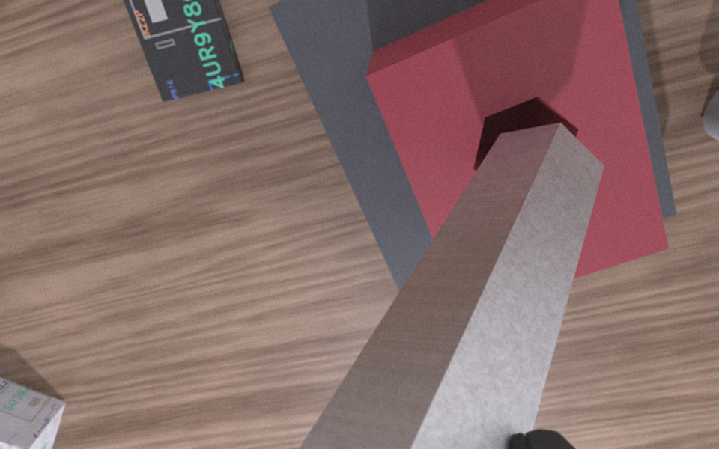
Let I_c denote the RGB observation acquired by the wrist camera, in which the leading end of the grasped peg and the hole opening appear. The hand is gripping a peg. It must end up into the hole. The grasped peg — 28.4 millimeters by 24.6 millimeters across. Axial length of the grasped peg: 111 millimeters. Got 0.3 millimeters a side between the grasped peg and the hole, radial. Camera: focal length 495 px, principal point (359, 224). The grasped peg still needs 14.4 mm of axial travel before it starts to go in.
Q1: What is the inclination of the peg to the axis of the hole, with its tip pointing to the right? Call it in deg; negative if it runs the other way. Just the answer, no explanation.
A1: 25.1
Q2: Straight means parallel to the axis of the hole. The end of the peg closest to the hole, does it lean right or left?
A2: It leans right.
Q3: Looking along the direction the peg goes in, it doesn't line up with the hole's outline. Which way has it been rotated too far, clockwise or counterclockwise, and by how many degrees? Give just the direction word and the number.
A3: clockwise 1.7
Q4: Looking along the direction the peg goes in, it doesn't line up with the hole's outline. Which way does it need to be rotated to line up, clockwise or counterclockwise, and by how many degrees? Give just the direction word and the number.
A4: counterclockwise 1.7
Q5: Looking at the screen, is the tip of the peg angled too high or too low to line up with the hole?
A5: Too high
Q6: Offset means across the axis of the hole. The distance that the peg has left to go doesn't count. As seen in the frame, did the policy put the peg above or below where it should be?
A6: Below
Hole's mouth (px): (524, 149)
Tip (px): (541, 173)
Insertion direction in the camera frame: [0.05, -0.42, 0.91]
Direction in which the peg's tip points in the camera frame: [0.47, -0.55, 0.69]
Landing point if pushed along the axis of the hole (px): (526, 156)
